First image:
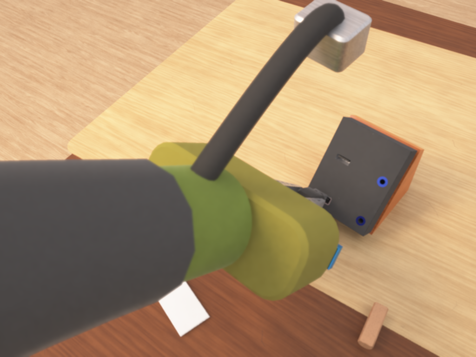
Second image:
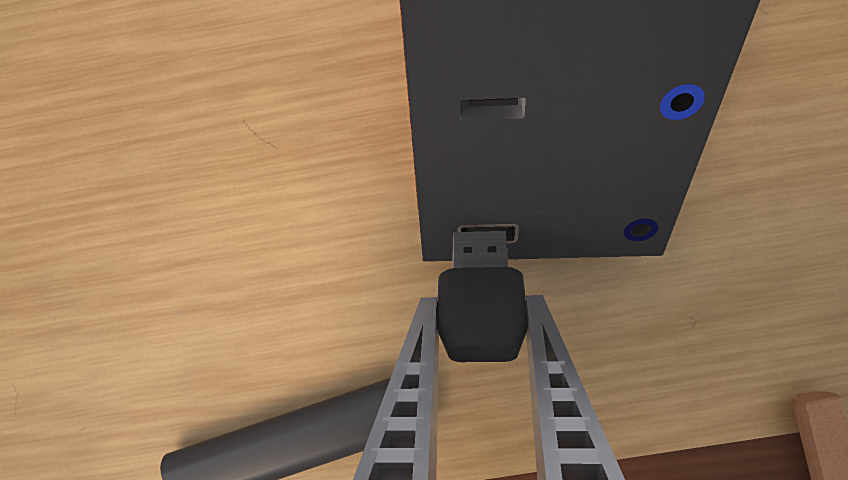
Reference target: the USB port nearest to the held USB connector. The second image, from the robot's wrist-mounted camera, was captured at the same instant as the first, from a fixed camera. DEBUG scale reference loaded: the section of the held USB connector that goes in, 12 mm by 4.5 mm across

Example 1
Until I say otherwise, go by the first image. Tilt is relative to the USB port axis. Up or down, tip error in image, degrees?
Down 2°

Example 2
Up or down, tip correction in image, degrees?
Up 2°
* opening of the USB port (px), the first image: [323, 197]
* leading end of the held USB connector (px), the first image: [320, 194]
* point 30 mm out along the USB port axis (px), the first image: [307, 201]
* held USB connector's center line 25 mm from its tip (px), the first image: [307, 196]
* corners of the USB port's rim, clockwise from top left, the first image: [318, 191], [330, 198], [328, 204], [315, 196]
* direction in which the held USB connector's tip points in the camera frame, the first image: [0.56, -0.05, 0.83]
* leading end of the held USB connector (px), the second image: [479, 237]
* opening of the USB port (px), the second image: [487, 234]
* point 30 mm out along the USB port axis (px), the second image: [496, 344]
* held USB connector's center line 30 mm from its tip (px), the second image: [482, 350]
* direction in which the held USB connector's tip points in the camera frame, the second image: [0.04, -0.74, 0.67]
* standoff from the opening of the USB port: 3.1 mm
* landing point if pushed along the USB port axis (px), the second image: [478, 227]
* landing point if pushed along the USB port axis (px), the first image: [322, 193]

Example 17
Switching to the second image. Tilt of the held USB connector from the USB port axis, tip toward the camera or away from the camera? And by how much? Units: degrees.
away, 1°
